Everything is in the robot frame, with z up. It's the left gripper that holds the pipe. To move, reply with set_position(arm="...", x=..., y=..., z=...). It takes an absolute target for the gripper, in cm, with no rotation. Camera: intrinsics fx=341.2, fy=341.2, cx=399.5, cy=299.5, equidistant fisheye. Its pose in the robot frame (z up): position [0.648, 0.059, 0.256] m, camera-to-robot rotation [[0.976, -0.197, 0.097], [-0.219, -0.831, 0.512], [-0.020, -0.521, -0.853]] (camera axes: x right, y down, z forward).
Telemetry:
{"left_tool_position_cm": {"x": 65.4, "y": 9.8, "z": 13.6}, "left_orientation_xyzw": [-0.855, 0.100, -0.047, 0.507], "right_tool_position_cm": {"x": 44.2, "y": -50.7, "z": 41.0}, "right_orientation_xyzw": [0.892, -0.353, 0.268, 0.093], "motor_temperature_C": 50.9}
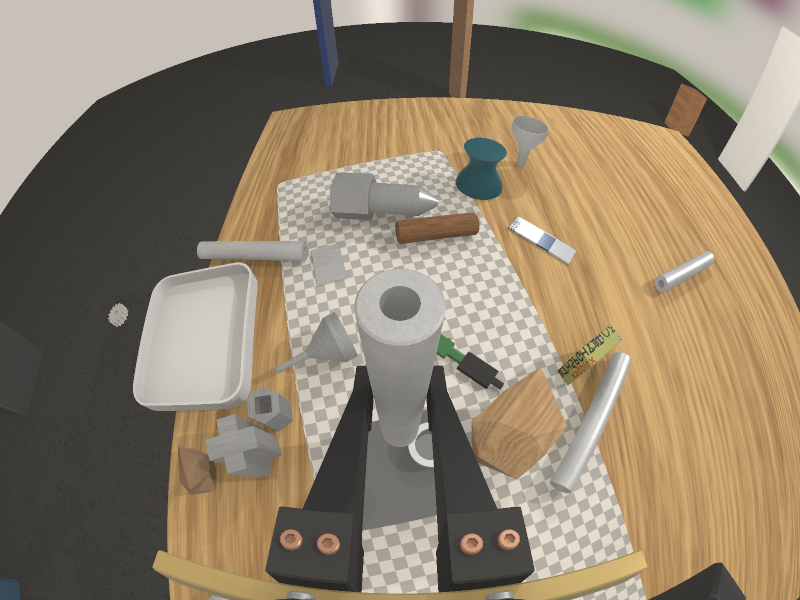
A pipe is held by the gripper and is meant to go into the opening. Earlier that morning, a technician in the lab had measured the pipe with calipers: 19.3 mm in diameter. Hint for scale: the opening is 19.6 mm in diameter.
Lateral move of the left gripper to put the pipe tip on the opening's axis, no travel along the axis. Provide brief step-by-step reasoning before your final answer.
Now at {"x": 65.4, "y": 9.8, "z": 13.6}
Move by {"x": 1.7, "y": -1.0, "z": 0.0}
x: 65.4 + 1.7 = 67.1
y: 9.8 - 1.0 = 8.8
z: 13.6 + 0.0 = 13.6
Answer: set_position(arm="left", x=67.1, y=8.8, z=13.6)
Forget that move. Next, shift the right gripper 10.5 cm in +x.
set_position(arm="right", x=54.7, y=-50.7, z=41.0)
